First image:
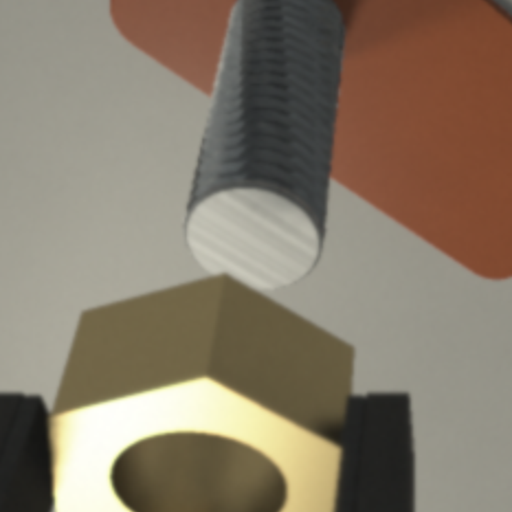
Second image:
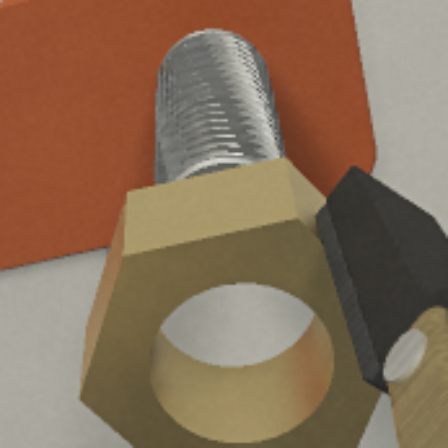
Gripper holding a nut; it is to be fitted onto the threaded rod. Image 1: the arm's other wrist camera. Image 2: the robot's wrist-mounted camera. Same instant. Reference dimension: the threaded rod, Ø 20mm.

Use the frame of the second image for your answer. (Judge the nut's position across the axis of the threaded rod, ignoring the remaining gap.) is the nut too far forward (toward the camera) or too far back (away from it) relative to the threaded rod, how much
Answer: too far forward, 2.5 mm

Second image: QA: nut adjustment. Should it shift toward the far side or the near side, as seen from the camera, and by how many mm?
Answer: Far side, 2.5 mm
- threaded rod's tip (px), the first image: (253, 241)
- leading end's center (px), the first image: (218, 379)
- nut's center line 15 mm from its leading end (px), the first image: (201, 473)
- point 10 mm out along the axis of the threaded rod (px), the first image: (245, 289)
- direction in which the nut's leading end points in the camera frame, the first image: [-0.04, -0.74, 0.67]
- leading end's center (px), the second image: (234, 294)
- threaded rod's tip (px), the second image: (226, 224)
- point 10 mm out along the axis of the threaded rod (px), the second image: (230, 257)
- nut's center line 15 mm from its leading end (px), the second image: (240, 357)
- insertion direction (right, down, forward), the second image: [-0.01, -0.52, 0.86]
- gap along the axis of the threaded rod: 25.1 mm
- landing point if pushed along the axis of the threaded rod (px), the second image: (225, 207)
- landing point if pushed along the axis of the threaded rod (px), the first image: (240, 250)
